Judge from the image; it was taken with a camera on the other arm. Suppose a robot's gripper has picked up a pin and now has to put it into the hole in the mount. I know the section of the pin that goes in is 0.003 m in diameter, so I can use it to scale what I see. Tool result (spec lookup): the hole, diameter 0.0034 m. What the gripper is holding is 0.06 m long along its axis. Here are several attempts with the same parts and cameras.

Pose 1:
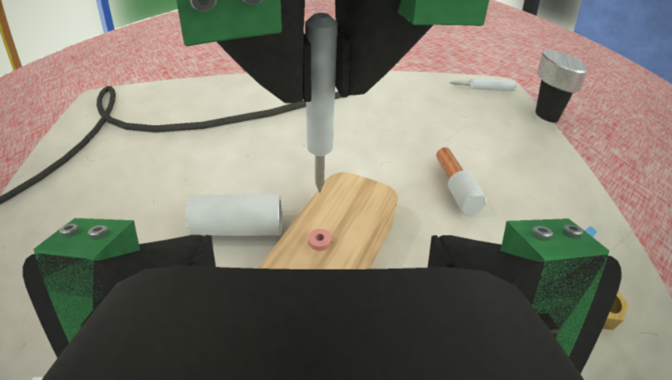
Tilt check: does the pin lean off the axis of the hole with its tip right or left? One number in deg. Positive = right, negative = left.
-1
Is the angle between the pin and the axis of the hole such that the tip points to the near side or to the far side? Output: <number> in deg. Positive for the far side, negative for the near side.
3
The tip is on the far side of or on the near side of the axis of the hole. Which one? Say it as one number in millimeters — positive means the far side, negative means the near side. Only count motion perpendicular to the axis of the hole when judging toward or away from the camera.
0.9
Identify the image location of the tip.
(319, 192)
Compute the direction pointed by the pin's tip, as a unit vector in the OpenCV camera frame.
[-0.02, 0.70, 0.71]

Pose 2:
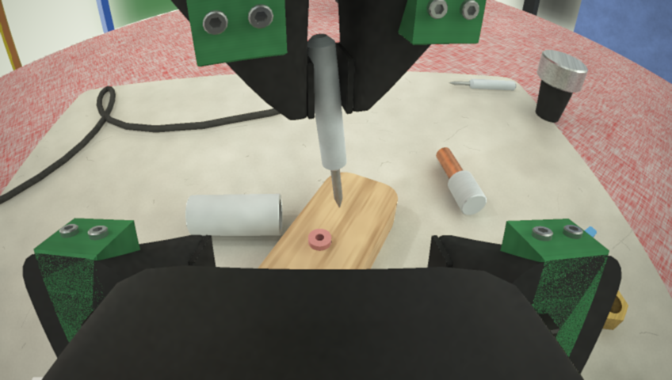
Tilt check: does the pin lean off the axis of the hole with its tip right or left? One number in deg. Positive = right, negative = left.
6
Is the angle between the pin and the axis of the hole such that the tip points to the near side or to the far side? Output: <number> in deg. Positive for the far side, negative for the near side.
-1
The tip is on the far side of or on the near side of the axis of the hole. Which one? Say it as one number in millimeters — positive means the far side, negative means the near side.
0.5
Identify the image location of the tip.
(339, 207)
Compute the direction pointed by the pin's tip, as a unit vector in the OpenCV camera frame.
[0.10, 0.75, 0.65]

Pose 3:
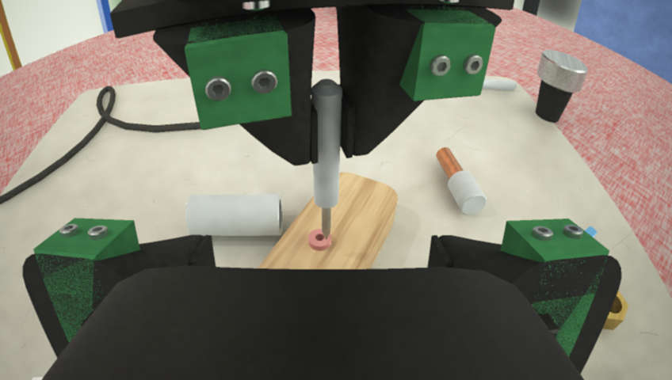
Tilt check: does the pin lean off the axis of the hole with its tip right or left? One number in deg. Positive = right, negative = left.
0
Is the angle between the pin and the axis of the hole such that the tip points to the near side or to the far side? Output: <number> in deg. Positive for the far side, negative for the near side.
0
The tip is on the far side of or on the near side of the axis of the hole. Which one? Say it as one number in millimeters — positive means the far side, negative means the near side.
-5.5
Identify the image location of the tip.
(326, 239)
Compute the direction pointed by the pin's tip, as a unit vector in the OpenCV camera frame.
[-0.01, 0.74, 0.68]

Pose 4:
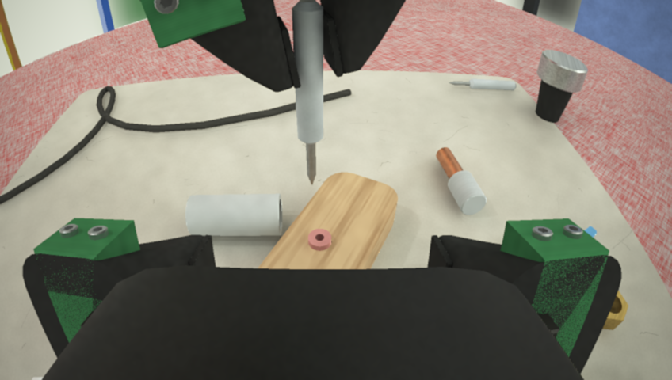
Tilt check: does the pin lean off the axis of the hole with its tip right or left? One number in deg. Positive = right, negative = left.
0
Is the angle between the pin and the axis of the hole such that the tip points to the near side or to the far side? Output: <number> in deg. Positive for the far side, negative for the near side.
0
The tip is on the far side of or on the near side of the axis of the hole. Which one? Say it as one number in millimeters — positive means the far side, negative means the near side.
2.3
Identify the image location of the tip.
(312, 184)
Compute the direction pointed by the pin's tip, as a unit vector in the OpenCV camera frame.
[-0.01, 0.74, 0.68]

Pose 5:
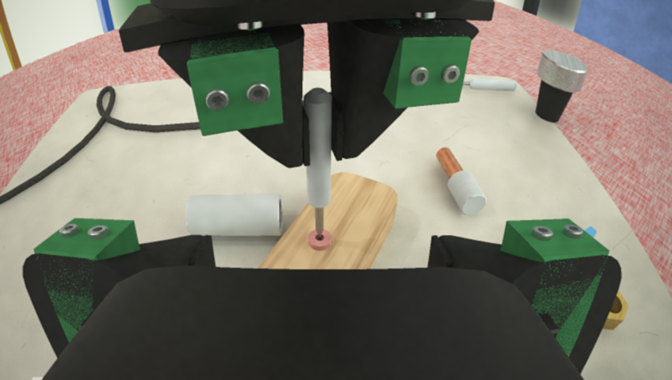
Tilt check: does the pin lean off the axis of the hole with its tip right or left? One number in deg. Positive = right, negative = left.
0
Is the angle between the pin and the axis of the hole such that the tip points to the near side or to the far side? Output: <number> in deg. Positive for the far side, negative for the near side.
0
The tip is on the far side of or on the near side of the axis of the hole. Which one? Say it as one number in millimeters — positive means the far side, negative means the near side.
0.0
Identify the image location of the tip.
(319, 237)
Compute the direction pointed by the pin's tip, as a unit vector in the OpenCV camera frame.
[-0.01, 0.74, 0.68]

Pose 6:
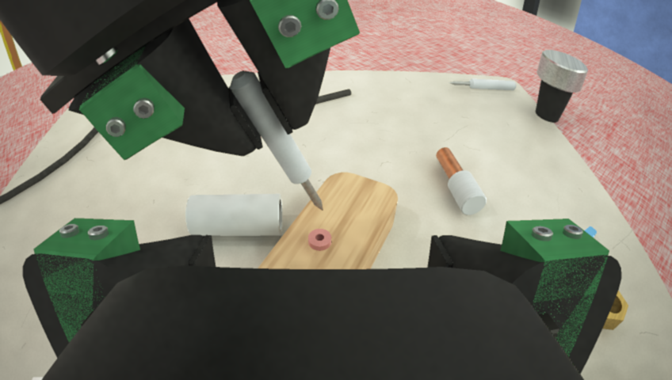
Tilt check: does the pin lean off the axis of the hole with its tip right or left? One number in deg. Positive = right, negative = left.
21
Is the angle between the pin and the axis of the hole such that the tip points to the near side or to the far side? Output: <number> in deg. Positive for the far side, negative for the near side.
4
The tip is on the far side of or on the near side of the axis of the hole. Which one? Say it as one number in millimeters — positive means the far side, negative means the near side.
4.5
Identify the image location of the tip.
(322, 210)
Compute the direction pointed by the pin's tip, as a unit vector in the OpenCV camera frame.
[0.36, 0.63, 0.69]

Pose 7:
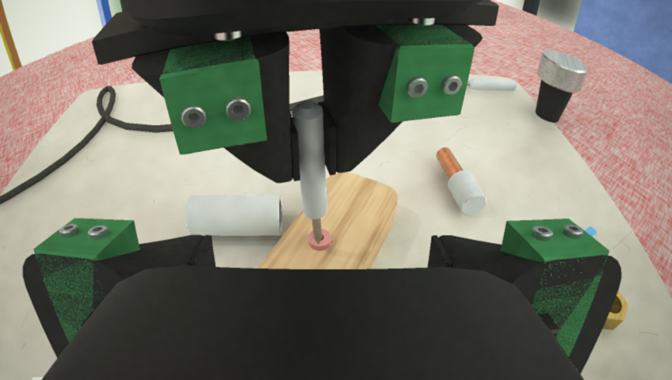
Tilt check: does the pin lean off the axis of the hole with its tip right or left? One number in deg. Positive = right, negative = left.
2
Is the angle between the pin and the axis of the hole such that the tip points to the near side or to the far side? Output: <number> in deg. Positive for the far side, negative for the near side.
4
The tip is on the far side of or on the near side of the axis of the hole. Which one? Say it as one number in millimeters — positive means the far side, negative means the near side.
-4.0
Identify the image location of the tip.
(318, 243)
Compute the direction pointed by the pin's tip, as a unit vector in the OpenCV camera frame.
[0.03, 0.68, 0.73]

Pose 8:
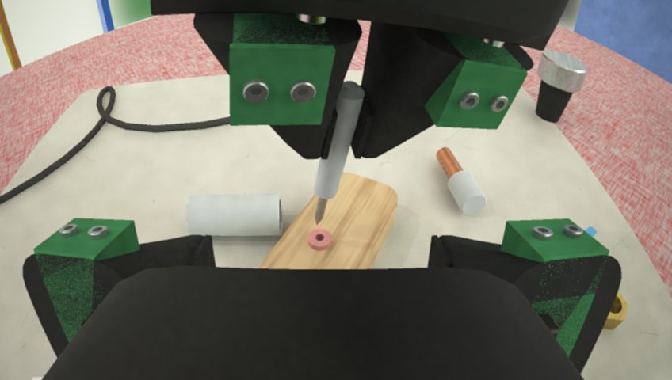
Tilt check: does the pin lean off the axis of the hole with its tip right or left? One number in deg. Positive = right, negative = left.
-9
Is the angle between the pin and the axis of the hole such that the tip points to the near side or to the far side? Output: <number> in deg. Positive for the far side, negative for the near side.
7
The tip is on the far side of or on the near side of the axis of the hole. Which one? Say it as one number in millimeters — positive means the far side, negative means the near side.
1.2
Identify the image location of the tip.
(317, 224)
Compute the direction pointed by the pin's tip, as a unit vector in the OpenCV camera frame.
[-0.16, 0.65, 0.74]
